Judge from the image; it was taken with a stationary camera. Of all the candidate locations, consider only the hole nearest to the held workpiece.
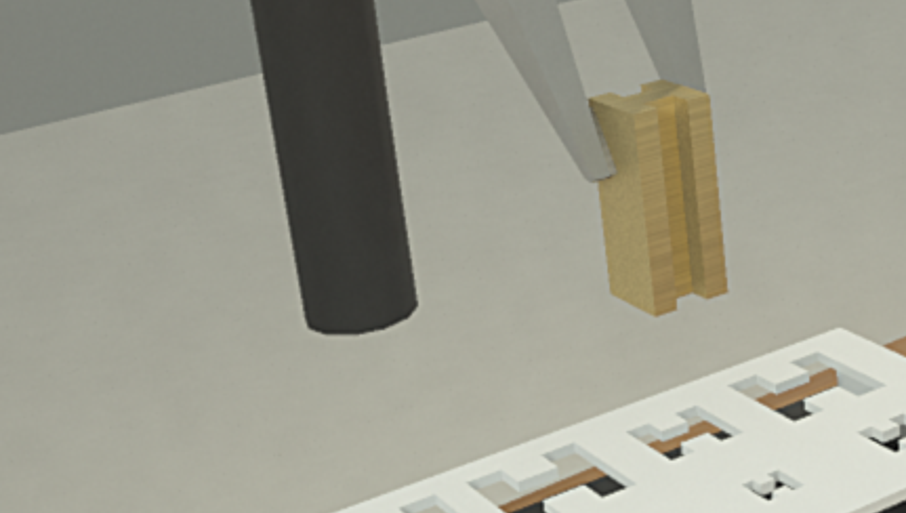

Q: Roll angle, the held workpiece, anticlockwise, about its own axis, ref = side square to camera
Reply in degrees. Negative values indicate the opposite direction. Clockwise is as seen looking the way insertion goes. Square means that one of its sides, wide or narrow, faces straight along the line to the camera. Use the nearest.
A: 30

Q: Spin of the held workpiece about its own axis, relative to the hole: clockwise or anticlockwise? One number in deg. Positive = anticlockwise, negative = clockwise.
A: 0

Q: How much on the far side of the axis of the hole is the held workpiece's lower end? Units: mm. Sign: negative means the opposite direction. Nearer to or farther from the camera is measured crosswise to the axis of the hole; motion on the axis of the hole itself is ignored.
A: -0.1
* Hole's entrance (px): [684, 432]
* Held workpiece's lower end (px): [668, 293]
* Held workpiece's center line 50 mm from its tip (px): [650, 118]
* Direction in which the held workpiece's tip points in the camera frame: [0.08, 0.95, 0.32]
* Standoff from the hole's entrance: 42.1 mm
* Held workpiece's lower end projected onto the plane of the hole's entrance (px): [683, 432]
